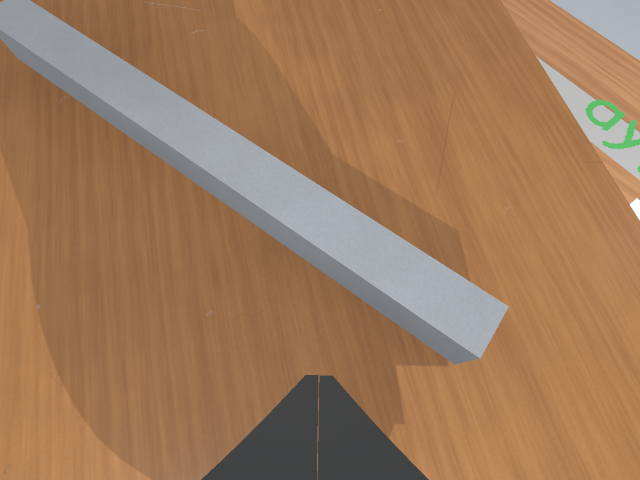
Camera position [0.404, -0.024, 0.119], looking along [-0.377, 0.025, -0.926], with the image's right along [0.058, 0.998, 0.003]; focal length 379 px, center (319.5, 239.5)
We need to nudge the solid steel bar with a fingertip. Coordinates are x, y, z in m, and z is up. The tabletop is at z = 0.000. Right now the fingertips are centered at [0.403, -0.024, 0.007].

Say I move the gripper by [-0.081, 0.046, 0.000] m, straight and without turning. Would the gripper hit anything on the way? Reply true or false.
true
